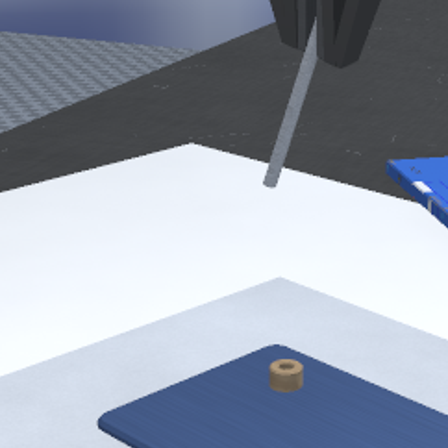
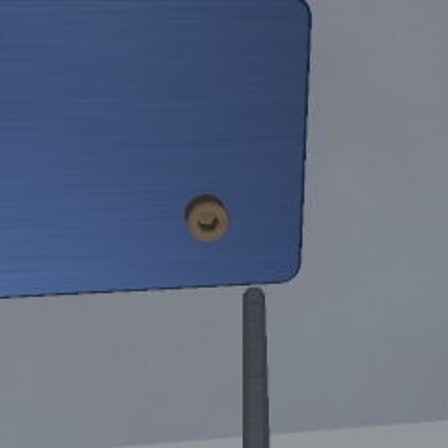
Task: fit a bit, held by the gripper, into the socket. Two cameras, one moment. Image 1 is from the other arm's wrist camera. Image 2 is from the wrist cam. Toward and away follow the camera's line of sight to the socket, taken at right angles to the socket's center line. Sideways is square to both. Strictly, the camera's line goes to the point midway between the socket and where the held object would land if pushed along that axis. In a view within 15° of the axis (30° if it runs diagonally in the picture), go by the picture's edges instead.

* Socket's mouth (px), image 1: [285, 365]
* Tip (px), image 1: [269, 185]
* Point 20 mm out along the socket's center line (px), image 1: [286, 283]
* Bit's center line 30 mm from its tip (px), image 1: [312, 52]
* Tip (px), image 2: [253, 294]
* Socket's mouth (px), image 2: [208, 222]
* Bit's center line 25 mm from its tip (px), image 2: [255, 429]
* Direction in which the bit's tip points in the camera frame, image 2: [0.00, -0.55, 0.84]
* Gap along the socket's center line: 43.9 mm
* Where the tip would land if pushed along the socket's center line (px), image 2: [207, 193]
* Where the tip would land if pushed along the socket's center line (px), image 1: [268, 373]
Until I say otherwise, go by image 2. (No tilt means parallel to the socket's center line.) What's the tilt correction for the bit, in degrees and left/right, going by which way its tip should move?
14.5° left
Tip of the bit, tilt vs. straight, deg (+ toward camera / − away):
9.6°
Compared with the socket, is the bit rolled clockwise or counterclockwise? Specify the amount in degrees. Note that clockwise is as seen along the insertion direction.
Hard to tell from this view: probably between 3.0 degrees clockwise and 25.0 degrees counterclockwise. I'd look again from closer, or from another side.
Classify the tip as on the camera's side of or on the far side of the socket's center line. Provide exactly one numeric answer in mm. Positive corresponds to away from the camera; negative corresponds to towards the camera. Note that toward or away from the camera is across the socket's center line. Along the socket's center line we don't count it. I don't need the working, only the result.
-5.2
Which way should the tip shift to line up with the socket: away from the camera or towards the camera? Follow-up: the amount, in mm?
Away, 5.2 mm
